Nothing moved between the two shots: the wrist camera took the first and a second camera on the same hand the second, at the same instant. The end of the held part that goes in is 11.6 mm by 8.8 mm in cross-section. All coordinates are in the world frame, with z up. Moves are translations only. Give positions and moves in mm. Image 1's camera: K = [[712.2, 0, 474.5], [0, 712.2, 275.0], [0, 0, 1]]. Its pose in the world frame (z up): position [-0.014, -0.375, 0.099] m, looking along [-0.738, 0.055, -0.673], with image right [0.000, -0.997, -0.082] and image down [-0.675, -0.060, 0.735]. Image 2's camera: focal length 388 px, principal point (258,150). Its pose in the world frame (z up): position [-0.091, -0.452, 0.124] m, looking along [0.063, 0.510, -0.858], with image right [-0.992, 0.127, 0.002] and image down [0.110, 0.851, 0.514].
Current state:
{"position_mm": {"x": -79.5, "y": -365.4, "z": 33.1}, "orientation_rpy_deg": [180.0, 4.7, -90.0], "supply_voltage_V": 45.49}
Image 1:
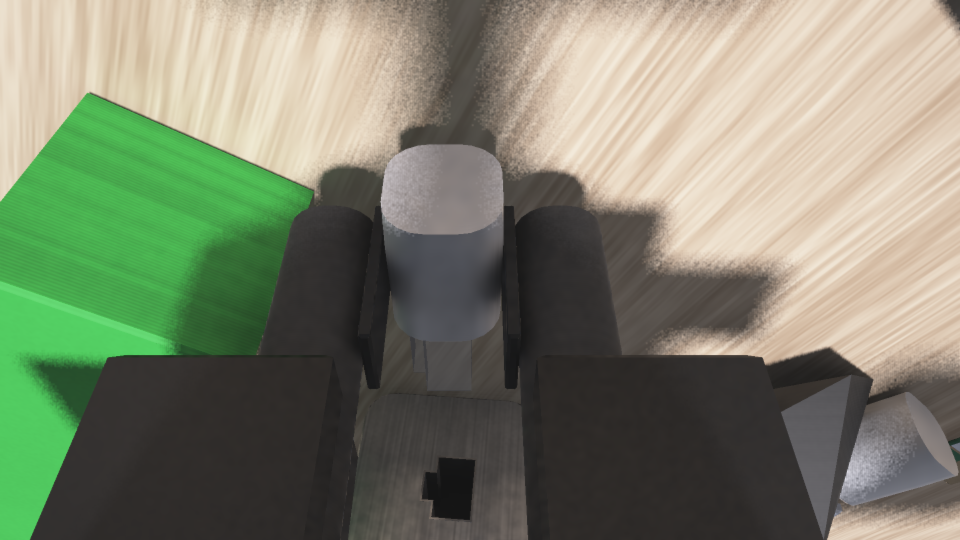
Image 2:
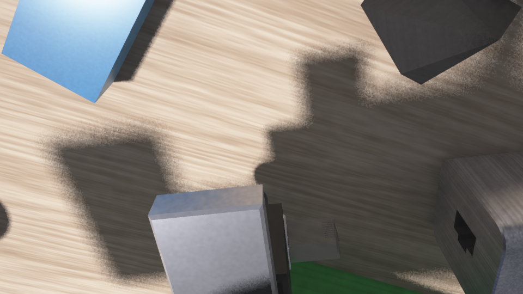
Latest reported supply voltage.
45.49 V
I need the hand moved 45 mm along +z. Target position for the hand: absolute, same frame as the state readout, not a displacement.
{"x": -79.5, "y": -365.4, "z": 78.1}
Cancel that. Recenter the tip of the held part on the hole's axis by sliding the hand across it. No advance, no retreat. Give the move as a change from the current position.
{"x": 0.0, "y": 0.0, "z": 3.1}
